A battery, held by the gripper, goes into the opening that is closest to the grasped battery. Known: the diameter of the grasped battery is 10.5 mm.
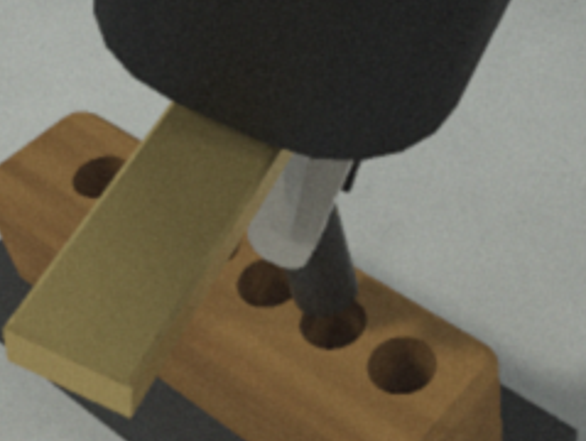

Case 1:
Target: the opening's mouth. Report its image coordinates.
(333, 321)
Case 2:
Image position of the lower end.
(326, 292)
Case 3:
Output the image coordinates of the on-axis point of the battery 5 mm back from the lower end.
(320, 272)
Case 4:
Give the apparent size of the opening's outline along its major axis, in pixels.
68 px
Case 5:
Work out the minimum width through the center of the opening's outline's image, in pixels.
54 px
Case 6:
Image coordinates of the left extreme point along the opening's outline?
(299, 329)
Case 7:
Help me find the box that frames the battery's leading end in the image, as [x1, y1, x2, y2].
[295, 268, 357, 317]
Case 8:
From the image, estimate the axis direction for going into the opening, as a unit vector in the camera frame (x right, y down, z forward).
[0.08, 0.68, 0.73]
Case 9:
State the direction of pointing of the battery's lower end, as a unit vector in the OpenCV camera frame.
[0.14, 0.70, 0.70]
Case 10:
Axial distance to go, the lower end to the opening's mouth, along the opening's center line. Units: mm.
5.0 mm
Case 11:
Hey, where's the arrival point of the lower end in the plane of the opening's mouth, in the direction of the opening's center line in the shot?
(330, 312)
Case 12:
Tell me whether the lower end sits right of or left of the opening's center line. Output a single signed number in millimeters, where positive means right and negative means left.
-0.2
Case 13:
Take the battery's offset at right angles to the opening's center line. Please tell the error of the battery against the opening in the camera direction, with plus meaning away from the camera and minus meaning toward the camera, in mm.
+2.1 mm
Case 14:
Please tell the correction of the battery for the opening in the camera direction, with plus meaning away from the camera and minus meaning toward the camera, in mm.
-2.1 mm
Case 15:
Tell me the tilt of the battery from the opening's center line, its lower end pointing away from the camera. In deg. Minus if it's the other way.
-3
